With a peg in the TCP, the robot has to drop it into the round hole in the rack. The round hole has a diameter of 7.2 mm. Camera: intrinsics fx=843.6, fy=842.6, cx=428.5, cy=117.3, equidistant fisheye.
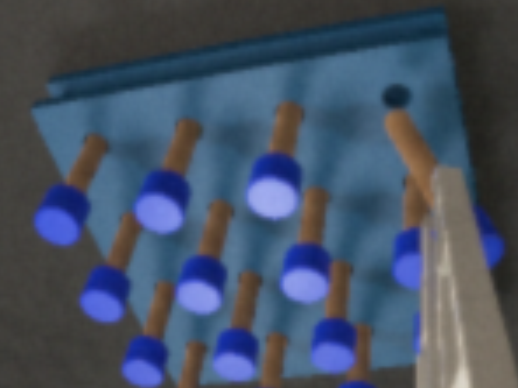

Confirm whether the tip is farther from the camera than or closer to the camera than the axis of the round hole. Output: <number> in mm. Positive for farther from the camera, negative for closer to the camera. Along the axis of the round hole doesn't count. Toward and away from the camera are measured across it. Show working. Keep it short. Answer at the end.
Tip at (396, 119), round hole at (397, 97)
Gap along the axis ≈ 10.8 mm
Pushed straight in, it lands at (396, 94)
Its miss has a component of 3.1 px closer to the camera
Scale that way ≈ 3.53 px/mm
Offset = 3.1 / 3.53 = 0.9 mm
Final answer: -0.9
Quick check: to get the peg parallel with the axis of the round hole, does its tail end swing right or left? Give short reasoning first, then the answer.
Tip at (396, 119)
20 mm back along its center line: (429, 175)
If it were straight, that would be at (394, 172)
The difference has a component of 34.6 px right
At about 4.76 px/mm, that's 34.6 / 4.76 = 7.3 mm
Its tail end leans asin(7.3 / 20) = 21° that way, so its tip points left
Final answer: left
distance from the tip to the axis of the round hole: 0.9 mm
